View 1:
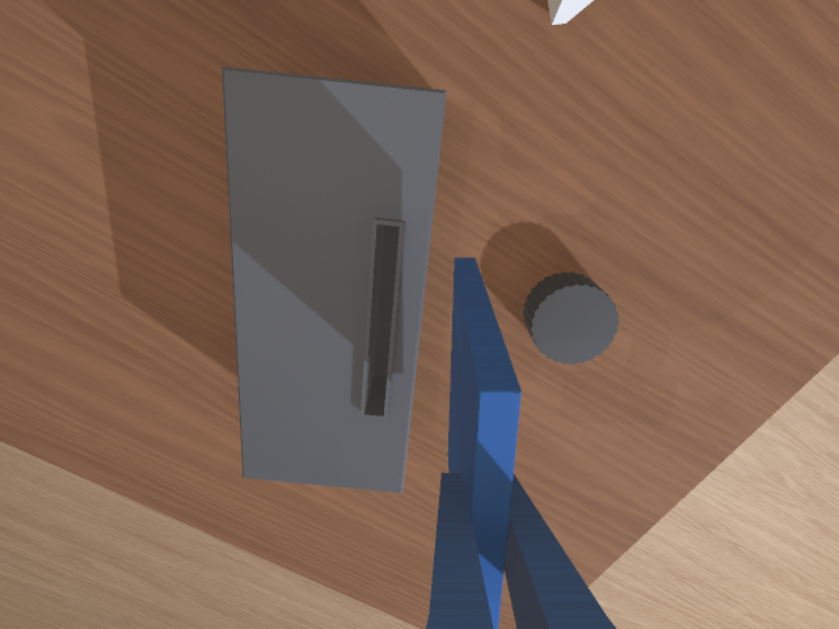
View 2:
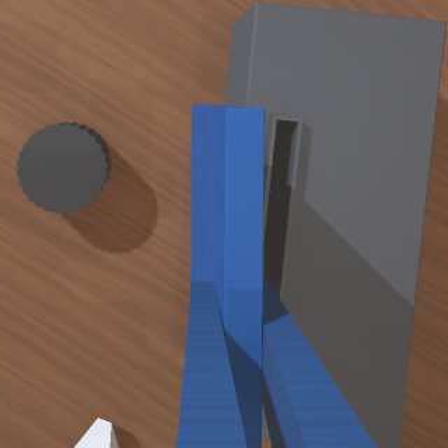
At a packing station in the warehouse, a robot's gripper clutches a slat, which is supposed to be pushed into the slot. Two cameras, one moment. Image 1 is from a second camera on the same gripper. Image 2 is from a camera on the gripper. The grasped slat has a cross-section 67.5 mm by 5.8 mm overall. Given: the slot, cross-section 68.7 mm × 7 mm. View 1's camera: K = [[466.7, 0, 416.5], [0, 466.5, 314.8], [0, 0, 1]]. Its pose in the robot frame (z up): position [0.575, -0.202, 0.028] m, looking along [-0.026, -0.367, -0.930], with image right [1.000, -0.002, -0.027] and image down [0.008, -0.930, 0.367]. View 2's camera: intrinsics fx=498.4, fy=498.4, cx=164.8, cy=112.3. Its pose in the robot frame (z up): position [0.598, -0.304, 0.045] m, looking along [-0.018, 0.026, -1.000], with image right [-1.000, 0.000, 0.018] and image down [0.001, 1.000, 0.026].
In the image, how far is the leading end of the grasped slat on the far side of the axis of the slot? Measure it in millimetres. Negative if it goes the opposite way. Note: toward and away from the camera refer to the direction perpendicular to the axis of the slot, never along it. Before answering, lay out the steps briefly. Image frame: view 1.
View 1: leading end at (460, 364), slot at (380, 328)
View 2: leading end at (200, 218), slot at (276, 226)
Let g be the gap along the axis, d the offset away from view 1's camera, and s the offset to the right in view 1
s ≈ 26.1 mm
In view 1 it looks 4.8 mm out along the axis: 0.41 g + 0.89 d - 0.19 s = 4.8
In view 2 it looks -16.1 mm out along the axis: 0.33 g - 0.65 d - 0.68 s = -16.1
Solving: g = 13.9 mm, d = 4.5 mm
=> 4.5

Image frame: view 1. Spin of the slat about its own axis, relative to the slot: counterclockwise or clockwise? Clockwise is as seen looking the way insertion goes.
counterclockwise

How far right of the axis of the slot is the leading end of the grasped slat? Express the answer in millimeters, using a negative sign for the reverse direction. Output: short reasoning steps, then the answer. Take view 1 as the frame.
Leading end at (460, 364), slot at (380, 328)
Gap along the axis ≈ 14.0 mm
Pushed straight in, it lands at (457, 344)
Its miss has a component of 78.1 px right
Scale that way ≈ 2.99 px/mm
Offset = 78.1 / 2.99 = 26.1 mm
=> 26.1

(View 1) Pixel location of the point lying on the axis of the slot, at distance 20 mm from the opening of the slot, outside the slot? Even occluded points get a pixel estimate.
(373, 355)

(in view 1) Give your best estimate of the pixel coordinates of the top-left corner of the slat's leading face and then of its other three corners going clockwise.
(454, 257), (474, 257), (465, 454), (447, 454)

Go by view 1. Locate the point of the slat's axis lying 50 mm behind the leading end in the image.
(474, 476)

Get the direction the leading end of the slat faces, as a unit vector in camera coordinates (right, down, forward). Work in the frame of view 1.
[0.03, -0.37, 0.93]

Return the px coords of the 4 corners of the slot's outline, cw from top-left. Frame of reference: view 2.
(276, 119), (298, 121), (276, 331), (254, 329)

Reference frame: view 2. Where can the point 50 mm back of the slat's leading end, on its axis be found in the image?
(223, 279)

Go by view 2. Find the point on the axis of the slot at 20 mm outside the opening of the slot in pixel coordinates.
(293, 243)

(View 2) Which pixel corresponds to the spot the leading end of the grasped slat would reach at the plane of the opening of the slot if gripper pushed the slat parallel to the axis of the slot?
(196, 208)

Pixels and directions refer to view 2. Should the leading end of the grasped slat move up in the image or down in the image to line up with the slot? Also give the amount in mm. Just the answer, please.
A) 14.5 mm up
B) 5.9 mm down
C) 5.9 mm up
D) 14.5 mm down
B

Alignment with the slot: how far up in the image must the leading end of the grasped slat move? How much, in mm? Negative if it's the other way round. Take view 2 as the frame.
-5.9
